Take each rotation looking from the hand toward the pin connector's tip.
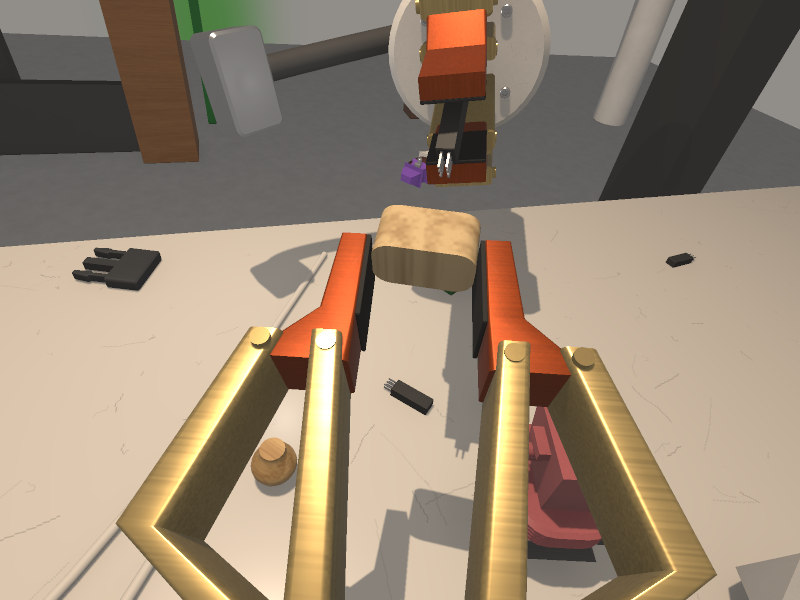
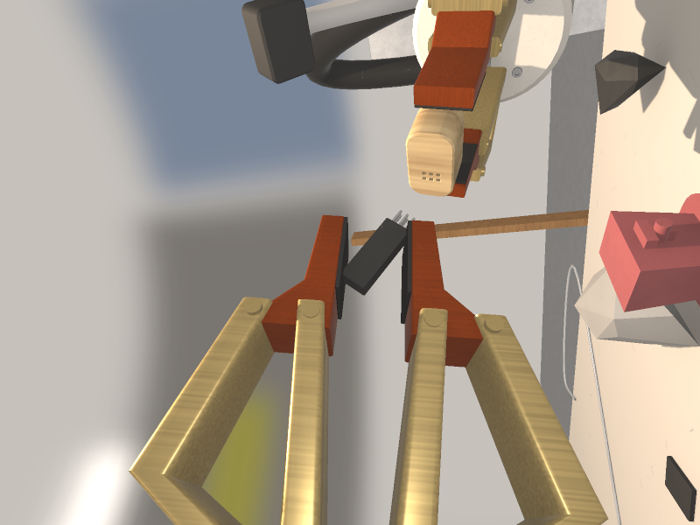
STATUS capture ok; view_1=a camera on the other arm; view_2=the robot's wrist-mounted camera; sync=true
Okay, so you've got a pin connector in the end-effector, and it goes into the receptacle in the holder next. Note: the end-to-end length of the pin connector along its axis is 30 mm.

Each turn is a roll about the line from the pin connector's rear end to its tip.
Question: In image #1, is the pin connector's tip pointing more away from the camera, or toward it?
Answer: Toward
